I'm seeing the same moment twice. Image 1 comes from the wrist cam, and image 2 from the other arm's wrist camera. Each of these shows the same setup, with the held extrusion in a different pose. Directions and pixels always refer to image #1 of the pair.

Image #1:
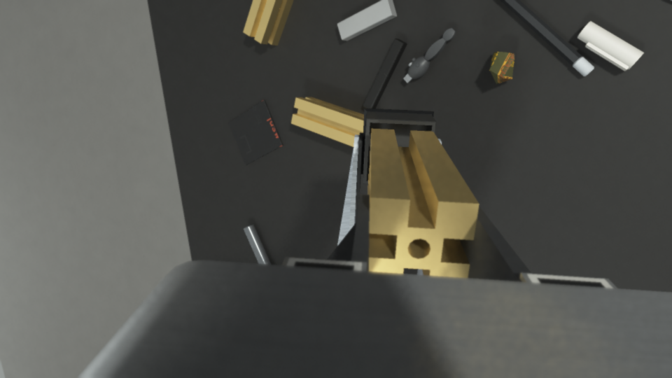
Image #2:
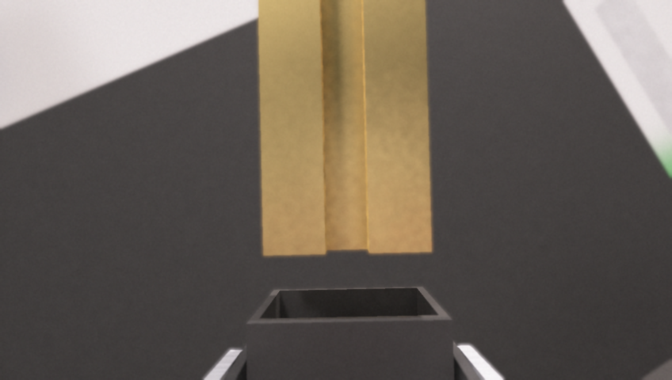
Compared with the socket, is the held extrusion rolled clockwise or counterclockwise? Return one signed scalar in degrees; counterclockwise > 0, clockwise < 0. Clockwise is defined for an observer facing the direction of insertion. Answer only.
0.0

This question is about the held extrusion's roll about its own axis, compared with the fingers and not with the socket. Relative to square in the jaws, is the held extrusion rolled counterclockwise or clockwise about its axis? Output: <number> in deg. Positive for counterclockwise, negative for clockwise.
0.0

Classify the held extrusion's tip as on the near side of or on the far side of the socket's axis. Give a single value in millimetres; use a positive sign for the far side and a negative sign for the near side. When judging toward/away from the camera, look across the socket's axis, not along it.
0.0

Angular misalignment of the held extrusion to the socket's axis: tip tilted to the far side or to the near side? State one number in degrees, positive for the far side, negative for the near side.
0.0

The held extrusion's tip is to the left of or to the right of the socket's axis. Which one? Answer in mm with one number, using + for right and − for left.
0.0

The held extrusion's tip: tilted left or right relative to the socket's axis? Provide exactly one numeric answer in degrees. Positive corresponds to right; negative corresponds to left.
0.0
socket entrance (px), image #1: (398, 153)
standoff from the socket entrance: 11.0 mm

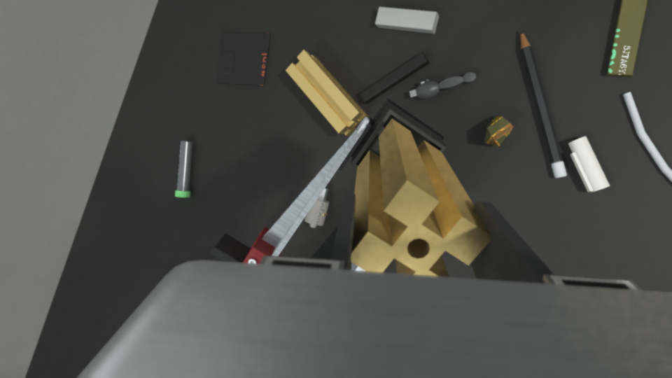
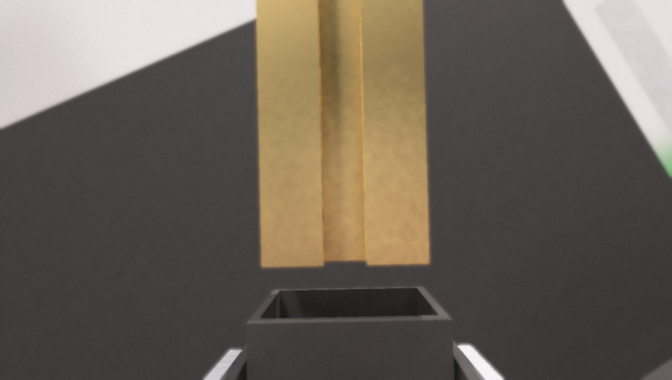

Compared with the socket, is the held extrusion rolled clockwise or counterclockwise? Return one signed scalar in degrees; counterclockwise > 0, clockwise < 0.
0.0

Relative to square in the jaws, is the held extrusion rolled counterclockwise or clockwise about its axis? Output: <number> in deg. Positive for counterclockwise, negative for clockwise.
-31.2

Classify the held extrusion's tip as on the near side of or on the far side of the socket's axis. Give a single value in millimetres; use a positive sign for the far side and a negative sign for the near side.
-0.6

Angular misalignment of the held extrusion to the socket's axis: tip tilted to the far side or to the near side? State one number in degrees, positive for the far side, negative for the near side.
0.1

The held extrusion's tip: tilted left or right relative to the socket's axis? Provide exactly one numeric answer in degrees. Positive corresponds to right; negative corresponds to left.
-0.1
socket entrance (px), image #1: (398, 156)
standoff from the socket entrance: 8.9 mm
